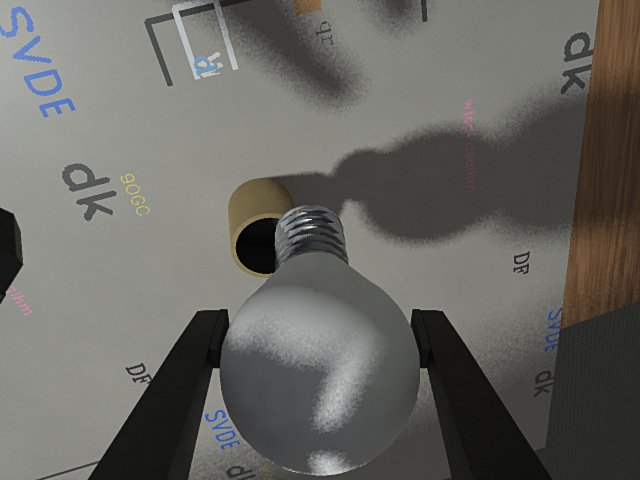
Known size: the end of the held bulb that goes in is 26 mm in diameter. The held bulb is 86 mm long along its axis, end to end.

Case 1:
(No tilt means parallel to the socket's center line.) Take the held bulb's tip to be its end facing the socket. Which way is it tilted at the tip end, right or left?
right

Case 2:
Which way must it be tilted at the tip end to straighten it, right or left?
left

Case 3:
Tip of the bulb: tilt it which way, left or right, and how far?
9° to the left

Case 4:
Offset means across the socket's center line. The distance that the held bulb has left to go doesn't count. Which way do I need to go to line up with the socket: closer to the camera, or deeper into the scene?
Deeper into the scene.

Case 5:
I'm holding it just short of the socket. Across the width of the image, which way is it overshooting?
To the right.

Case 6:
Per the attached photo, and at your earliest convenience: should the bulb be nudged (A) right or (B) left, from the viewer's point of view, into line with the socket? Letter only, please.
B

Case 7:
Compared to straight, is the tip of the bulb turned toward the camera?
Yes
